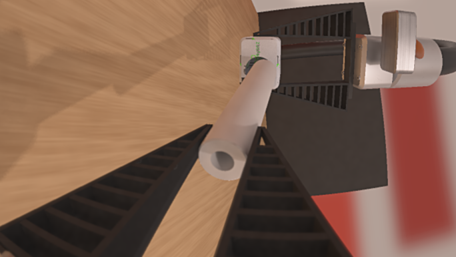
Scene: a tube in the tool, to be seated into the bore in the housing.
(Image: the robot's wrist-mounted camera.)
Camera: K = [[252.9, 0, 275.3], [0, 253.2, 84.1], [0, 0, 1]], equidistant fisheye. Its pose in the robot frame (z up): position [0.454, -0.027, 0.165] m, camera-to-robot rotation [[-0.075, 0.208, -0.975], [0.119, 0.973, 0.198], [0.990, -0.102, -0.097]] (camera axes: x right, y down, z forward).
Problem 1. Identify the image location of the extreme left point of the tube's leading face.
(251, 71)
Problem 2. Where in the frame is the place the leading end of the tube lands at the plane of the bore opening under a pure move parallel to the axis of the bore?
(264, 71)
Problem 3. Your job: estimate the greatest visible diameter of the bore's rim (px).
28
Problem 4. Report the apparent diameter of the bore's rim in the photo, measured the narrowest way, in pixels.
27
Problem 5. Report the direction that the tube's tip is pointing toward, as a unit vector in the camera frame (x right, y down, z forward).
[0.09, -0.33, 0.94]
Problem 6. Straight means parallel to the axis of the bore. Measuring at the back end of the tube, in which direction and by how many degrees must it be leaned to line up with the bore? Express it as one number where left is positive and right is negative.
-3°
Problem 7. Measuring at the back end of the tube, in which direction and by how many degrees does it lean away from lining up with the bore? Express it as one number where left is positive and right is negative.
+3°
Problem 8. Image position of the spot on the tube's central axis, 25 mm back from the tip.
(260, 80)
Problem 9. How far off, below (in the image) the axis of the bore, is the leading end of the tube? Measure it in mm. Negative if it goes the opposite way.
0.9
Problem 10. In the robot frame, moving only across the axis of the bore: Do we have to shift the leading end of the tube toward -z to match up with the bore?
yes
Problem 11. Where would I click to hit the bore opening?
(258, 70)
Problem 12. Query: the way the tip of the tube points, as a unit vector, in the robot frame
[-0.99, -0.13, 0.03]
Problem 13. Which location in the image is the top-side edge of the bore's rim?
(258, 56)
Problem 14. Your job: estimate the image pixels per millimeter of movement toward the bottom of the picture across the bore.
1.1
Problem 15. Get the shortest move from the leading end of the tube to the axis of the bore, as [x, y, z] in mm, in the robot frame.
[0.2, -1.5, -5.0]
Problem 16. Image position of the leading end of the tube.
(264, 71)
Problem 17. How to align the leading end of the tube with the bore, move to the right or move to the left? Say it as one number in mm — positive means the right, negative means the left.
-5.1
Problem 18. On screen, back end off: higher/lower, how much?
Lower, 8°
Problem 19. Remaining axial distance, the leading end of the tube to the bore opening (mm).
Unclear when looking along the axis: probably 0 to 17 mm. A look from the side would settle it.
